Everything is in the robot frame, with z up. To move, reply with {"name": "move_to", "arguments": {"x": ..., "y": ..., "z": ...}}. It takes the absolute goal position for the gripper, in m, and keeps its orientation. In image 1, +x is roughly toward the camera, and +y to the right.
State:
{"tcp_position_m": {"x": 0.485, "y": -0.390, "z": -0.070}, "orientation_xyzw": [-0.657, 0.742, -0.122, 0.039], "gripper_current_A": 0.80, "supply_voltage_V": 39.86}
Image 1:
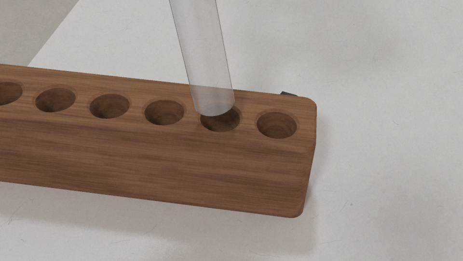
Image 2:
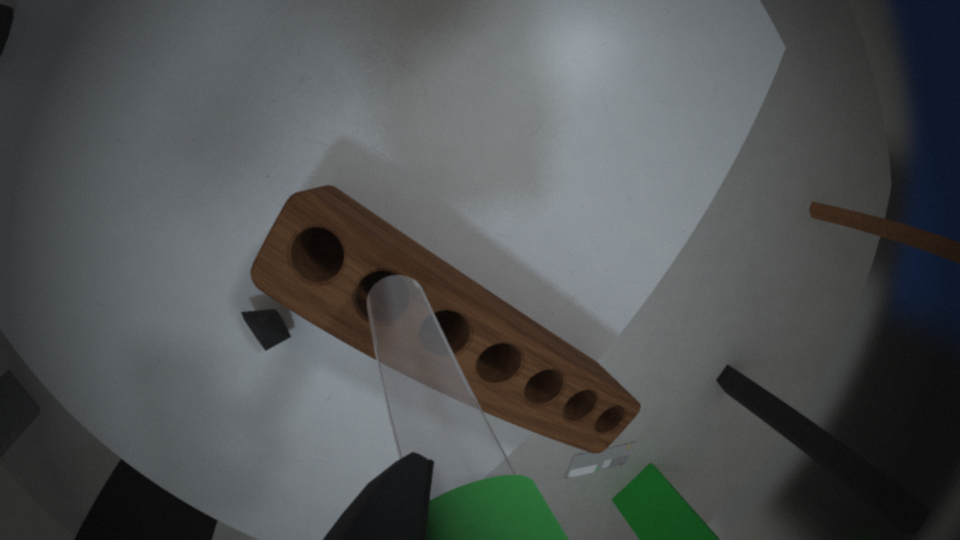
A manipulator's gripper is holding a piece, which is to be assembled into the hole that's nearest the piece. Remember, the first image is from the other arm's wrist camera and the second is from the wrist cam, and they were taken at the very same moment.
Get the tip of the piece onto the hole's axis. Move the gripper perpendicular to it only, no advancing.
{"name": "move_to", "arguments": {"x": 0.479, "y": -0.388, "z": -0.070}}
